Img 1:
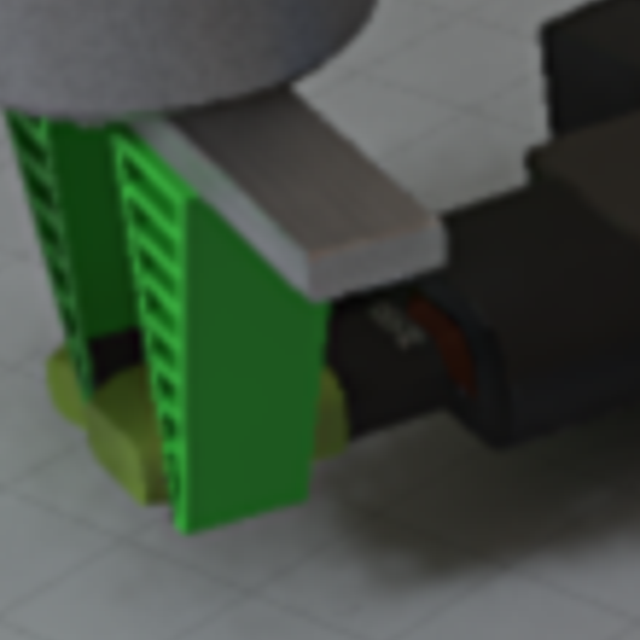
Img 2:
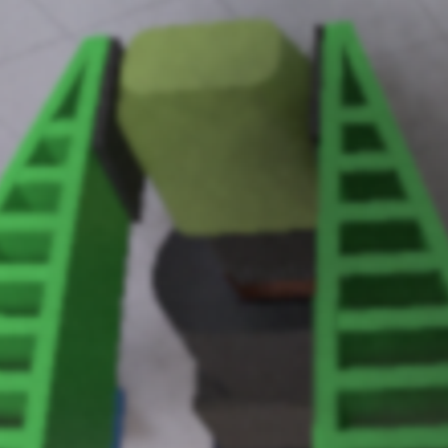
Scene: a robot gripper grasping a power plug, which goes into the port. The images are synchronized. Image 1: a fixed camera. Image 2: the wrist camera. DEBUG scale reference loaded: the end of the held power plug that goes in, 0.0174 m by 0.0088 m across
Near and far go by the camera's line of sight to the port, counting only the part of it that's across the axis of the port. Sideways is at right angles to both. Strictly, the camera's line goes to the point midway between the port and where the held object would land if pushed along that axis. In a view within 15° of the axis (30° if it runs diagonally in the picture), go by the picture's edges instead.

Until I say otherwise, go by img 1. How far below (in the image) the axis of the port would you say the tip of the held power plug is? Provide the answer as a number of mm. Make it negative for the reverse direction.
0.1
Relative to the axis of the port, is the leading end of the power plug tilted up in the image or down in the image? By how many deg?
0°
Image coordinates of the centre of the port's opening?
(440, 340)
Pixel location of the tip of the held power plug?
(417, 349)
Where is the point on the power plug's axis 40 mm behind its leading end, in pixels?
(134, 445)
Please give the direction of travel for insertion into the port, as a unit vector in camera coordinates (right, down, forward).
[0.85, -0.33, 0.41]
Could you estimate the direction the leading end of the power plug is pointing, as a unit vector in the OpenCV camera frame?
[0.85, -0.33, 0.41]
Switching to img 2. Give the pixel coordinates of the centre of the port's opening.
(287, 267)
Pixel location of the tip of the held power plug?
(282, 254)
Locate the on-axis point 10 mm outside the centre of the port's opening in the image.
(271, 230)
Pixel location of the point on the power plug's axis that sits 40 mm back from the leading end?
(206, 71)
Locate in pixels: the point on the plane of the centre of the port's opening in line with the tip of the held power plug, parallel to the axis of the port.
(287, 266)
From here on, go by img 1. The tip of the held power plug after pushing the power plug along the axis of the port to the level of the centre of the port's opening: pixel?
(440, 341)
